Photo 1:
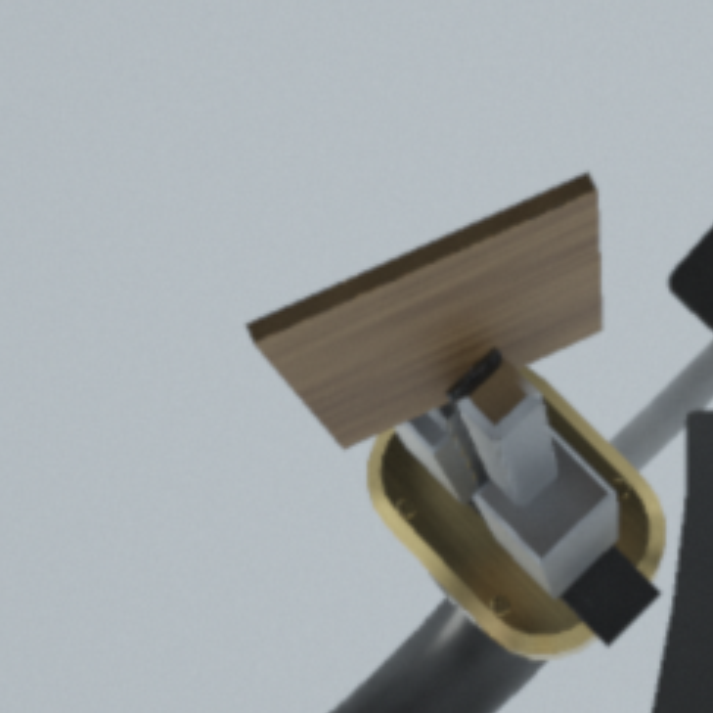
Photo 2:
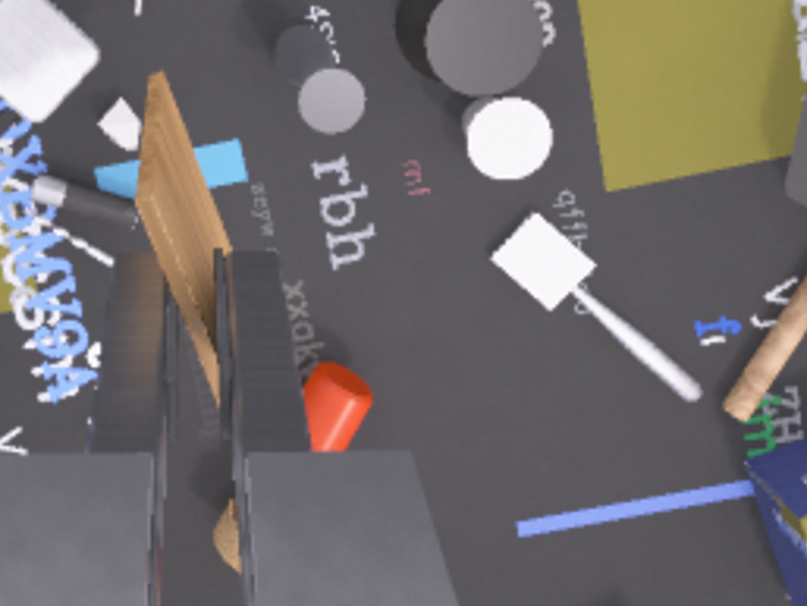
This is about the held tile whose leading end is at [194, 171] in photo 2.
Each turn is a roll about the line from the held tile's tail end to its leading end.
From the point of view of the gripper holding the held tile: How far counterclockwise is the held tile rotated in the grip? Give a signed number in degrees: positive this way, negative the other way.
18.7

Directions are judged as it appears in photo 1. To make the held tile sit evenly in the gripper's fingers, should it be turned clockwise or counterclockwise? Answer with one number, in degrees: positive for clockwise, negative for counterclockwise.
-18.7

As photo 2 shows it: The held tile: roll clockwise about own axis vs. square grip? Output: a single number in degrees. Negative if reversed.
-18.7

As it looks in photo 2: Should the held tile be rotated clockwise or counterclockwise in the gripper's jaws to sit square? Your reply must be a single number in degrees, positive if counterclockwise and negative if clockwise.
-18.7
